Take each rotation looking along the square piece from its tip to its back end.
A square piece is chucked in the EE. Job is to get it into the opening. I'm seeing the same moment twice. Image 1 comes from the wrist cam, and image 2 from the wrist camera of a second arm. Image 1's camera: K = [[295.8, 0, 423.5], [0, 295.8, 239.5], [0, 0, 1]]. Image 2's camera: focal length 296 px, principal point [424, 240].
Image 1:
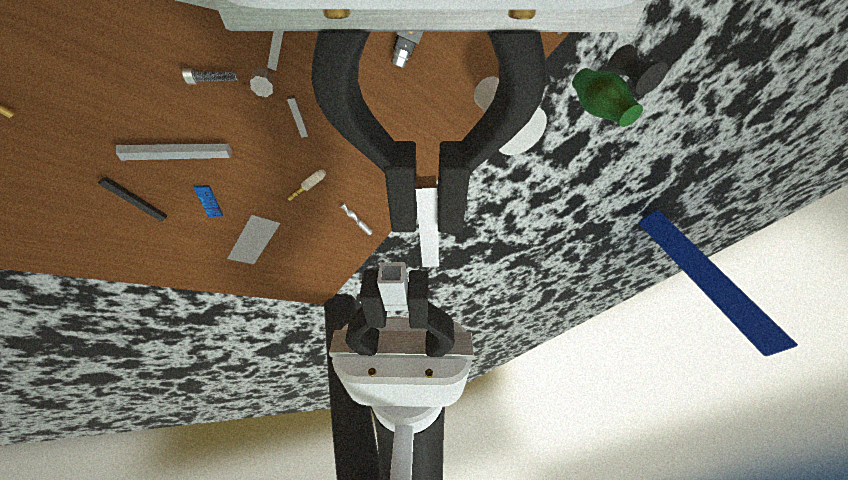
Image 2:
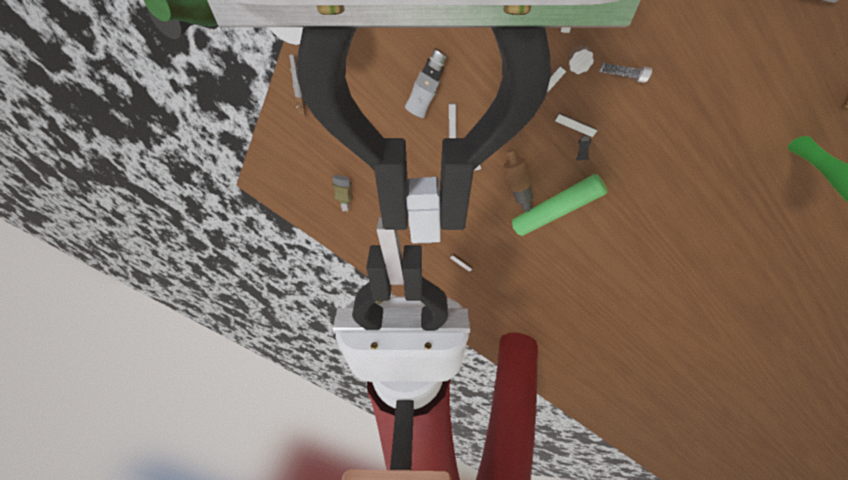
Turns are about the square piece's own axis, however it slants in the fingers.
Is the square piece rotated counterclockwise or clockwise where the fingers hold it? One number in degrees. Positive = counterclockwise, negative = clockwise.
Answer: -3
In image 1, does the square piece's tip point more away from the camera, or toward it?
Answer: away
